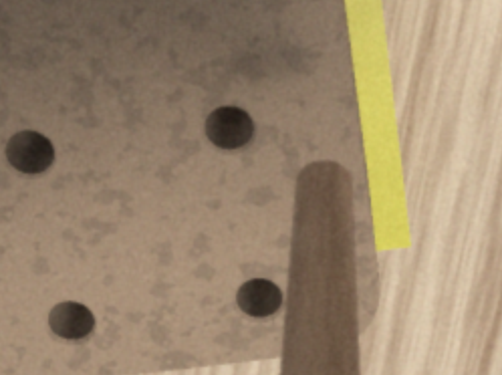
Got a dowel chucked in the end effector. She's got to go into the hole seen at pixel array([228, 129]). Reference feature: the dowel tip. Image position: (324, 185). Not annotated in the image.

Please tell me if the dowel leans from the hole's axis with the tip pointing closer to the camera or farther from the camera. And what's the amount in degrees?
closer, 1°

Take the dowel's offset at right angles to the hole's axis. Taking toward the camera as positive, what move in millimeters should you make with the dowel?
-7.7 mm

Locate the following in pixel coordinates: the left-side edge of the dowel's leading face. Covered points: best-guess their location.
(295, 182)

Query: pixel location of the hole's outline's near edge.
(230, 107)

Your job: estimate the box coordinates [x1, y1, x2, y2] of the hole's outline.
[203, 107, 253, 151]

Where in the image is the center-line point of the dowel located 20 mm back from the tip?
(321, 327)

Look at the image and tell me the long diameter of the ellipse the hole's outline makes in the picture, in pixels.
50 px

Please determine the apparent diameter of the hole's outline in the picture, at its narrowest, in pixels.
44 px

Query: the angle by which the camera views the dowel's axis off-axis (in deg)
37°

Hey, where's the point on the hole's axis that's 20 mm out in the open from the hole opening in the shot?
(208, 222)

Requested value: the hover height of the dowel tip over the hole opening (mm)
21.5 mm

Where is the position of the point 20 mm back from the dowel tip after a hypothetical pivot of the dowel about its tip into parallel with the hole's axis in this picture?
(325, 325)

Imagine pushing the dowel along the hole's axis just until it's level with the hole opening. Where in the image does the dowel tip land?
(323, 92)

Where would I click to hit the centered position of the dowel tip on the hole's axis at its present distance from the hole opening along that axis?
(206, 230)
